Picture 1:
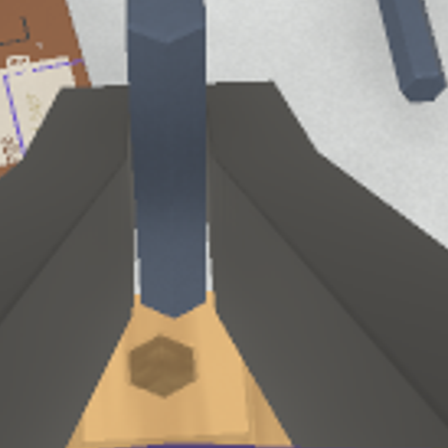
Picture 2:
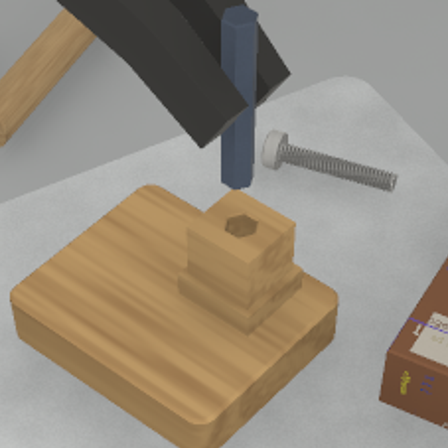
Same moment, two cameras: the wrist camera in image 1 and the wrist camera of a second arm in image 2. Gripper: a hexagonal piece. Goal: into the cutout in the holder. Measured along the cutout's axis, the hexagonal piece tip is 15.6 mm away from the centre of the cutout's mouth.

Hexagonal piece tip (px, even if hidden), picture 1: (173,290)
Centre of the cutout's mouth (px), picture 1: (161,363)
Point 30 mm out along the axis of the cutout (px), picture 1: (155,213)
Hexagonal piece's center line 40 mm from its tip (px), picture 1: (166,47)
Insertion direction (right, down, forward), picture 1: [0.01, 0.70, 0.71]
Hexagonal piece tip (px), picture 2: (237,180)
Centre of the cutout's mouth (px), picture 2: (241,224)
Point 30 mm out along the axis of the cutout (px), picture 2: (242,129)
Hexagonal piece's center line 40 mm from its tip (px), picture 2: (239,36)
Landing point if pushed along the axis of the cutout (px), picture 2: (236,227)
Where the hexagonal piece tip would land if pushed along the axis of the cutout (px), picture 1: (175,363)
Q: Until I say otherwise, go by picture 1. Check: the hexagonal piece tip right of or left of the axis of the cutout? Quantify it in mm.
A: Right, 2 mm
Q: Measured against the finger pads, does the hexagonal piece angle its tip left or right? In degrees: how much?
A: 0 degrees
